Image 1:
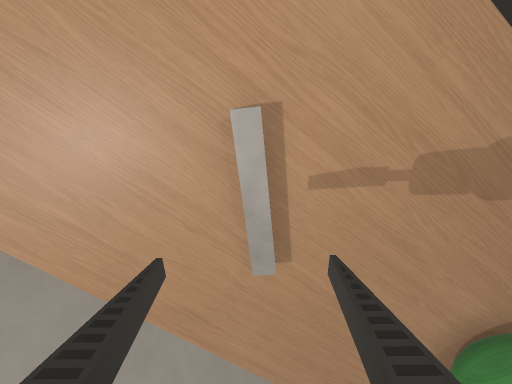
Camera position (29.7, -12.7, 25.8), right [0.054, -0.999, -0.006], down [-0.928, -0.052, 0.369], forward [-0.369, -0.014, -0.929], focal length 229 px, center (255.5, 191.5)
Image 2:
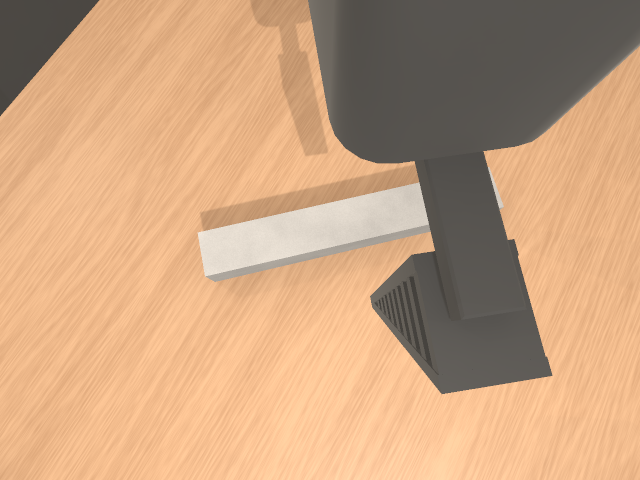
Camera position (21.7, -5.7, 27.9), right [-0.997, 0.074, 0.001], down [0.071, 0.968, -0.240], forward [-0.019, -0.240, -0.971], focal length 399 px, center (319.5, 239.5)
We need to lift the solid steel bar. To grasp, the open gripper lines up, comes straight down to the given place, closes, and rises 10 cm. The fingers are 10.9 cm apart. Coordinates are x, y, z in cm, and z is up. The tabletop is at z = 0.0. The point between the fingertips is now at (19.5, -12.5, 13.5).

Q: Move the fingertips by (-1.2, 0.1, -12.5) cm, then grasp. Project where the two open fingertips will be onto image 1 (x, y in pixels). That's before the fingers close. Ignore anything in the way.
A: (204, 204) and (295, 203)

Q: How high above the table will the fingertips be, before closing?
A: 1.0 cm

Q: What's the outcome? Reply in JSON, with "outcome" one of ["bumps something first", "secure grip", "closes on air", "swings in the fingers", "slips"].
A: {"outcome": "secure grip"}

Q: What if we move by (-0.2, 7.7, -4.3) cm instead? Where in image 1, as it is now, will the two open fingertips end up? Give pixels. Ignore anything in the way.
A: (92, 230) and (221, 227)

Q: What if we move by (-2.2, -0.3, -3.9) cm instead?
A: (187, 257) and (314, 254)
